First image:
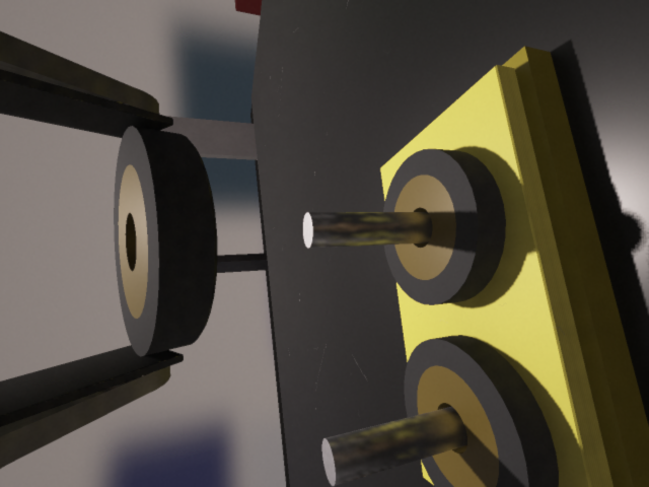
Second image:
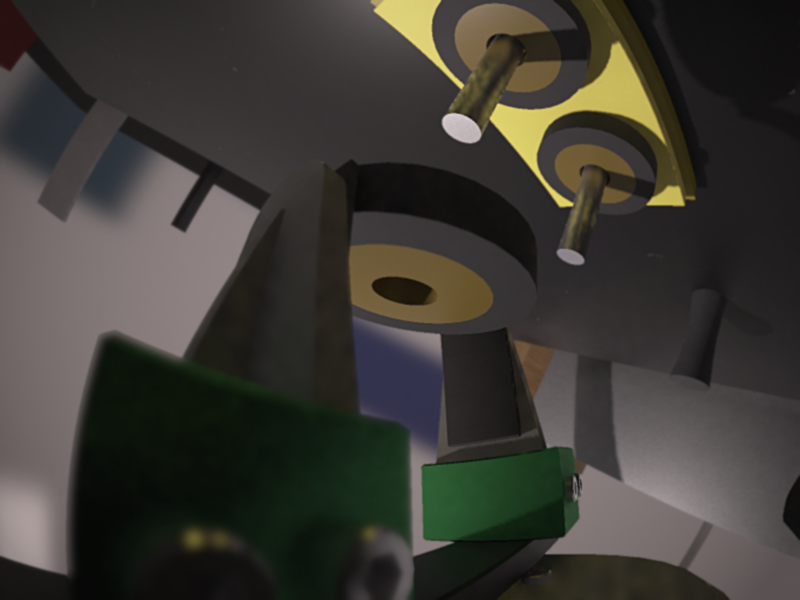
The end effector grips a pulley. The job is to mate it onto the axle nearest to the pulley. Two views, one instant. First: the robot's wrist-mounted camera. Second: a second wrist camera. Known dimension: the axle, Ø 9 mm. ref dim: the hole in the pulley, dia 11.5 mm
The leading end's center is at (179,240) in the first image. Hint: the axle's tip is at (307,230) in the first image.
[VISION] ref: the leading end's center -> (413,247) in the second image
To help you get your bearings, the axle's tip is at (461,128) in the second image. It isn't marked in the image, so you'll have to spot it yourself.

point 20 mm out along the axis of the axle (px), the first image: (224,232)
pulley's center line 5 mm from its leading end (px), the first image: (153,241)
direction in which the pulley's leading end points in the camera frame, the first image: [0.76, -0.04, 0.65]
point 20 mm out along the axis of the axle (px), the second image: (421,200)
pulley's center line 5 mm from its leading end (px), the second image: (408,271)
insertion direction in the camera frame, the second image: [0.45, -0.88, 0.13]
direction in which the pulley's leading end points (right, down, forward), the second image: [0.19, -0.91, 0.37]
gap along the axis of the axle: 29.3 mm
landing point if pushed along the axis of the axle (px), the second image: (474,132)
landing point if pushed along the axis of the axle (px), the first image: (310,236)
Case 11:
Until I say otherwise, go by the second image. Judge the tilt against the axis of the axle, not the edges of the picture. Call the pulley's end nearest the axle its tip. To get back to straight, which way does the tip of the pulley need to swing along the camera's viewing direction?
Toward the camera
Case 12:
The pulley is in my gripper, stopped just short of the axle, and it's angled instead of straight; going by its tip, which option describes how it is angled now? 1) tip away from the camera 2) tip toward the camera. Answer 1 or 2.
1
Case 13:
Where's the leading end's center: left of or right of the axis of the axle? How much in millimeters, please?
right, 2.8 mm
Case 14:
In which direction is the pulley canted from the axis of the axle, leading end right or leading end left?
left
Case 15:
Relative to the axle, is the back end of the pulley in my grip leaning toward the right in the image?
Yes
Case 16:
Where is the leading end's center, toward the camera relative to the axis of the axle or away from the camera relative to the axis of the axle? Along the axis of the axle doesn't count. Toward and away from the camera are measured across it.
toward
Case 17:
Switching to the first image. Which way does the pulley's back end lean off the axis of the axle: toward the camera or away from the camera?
toward
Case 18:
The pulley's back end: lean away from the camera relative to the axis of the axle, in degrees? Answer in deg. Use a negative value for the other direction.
-20.7
